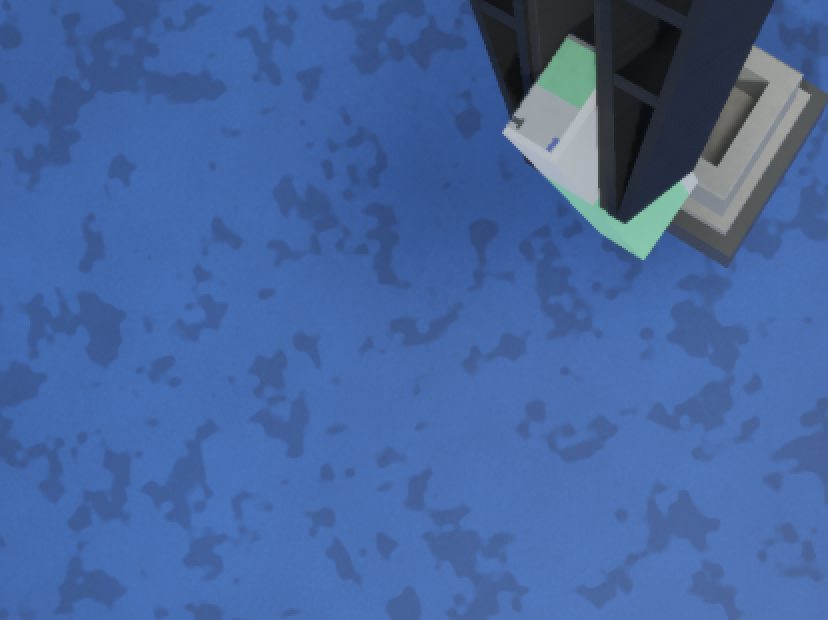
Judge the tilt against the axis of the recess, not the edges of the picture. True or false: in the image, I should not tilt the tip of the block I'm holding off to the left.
False

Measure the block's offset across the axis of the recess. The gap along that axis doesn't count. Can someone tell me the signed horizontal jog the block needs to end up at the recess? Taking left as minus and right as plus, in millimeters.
+11 mm

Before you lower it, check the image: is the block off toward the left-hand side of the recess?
Yes

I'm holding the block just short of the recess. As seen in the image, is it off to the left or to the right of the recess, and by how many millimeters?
To the left, 11 mm

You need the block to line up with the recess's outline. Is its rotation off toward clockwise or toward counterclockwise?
It's off toward clockwise.

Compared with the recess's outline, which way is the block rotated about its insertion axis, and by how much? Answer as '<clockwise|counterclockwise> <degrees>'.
clockwise 3

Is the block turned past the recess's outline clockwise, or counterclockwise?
clockwise

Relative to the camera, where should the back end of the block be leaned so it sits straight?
Toward the camera

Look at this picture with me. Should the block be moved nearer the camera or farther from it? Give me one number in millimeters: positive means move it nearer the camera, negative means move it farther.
-17 mm

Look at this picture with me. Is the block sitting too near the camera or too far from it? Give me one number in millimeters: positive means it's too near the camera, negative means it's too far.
+17 mm

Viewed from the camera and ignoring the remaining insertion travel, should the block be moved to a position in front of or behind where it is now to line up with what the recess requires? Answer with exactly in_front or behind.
behind
